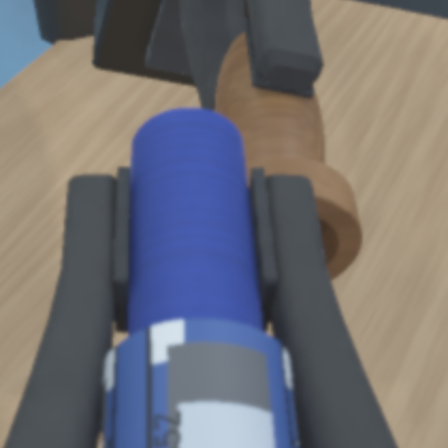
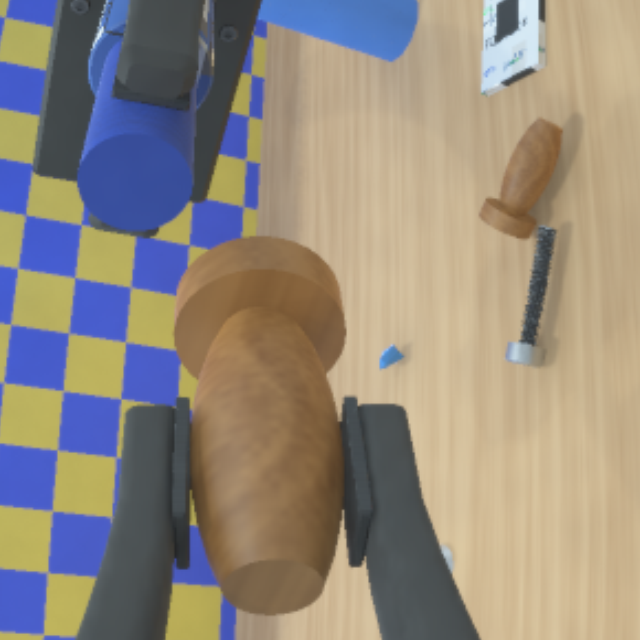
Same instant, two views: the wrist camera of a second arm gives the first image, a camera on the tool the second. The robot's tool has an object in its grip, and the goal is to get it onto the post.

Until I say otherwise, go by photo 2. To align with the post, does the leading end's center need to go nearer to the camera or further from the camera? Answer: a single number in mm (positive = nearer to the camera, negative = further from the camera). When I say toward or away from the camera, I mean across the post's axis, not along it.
23.3

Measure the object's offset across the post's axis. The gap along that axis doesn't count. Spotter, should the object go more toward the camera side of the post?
Yes

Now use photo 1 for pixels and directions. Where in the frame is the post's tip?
(187, 149)

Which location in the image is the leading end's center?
(286, 248)

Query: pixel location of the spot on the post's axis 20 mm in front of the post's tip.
(183, 71)

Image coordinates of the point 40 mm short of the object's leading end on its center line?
(266, 103)

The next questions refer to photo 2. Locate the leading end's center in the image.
(258, 302)

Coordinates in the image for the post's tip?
(134, 183)

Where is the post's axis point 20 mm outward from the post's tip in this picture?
(124, 259)

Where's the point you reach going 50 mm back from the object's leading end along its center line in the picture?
(270, 539)

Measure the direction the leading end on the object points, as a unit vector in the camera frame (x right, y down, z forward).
[-0.02, -0.74, 0.68]

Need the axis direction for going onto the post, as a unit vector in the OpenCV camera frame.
[-0.02, -0.74, 0.68]

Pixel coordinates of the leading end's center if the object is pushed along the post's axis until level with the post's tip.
(258, 302)

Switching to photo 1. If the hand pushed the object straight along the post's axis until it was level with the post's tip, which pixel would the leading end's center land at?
(286, 249)

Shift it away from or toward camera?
Toward

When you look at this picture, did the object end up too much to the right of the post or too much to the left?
right
